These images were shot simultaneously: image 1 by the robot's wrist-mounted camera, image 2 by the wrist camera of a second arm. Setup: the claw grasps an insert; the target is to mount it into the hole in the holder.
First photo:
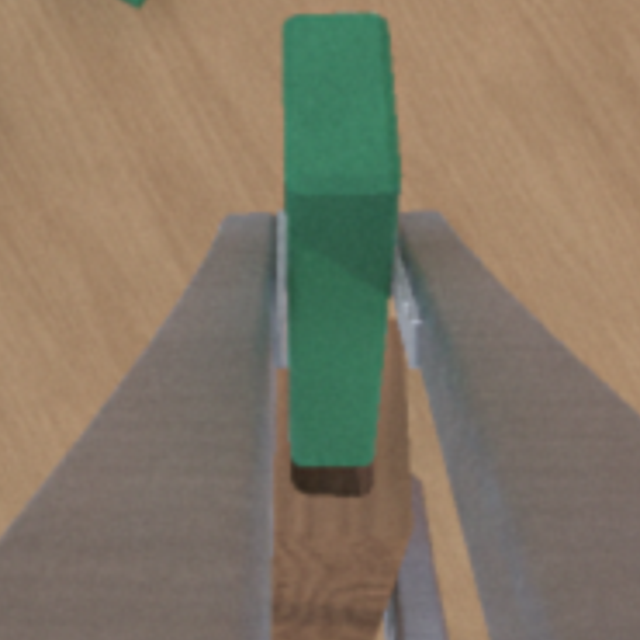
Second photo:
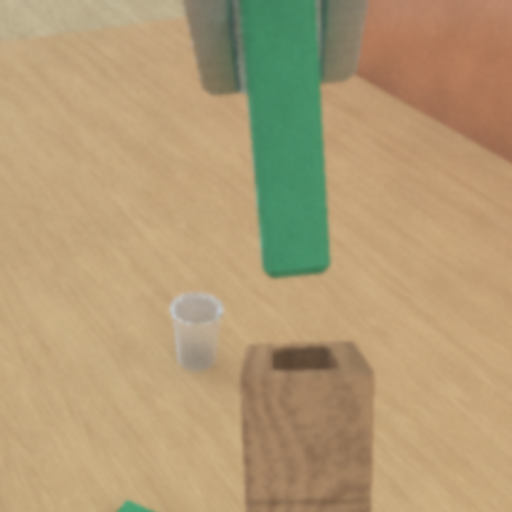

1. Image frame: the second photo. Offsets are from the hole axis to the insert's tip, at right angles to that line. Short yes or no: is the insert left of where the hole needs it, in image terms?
Yes
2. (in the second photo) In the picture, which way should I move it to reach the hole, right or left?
right
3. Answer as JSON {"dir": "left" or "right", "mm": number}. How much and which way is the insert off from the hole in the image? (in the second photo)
{"dir": "left", "mm": 1.4}
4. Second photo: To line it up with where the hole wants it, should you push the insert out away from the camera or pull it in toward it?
Push out
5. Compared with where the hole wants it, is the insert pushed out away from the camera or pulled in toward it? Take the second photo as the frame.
Pulled in
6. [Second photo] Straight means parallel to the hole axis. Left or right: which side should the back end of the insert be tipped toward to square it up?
Right
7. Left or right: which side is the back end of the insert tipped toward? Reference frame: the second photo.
Left
